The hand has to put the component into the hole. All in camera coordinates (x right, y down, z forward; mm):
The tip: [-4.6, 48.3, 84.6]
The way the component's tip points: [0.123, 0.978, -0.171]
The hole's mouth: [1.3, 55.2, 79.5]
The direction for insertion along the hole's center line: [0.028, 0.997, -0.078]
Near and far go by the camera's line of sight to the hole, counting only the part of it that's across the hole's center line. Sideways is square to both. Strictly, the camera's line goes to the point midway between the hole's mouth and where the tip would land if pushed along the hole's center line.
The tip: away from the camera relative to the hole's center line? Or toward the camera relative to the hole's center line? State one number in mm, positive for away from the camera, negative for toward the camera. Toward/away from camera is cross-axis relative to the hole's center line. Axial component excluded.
4.7
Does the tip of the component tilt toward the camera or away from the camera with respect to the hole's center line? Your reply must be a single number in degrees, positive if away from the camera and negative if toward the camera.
-6
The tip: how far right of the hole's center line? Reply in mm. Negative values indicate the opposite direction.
-5.5
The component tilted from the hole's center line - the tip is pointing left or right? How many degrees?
right, 5°
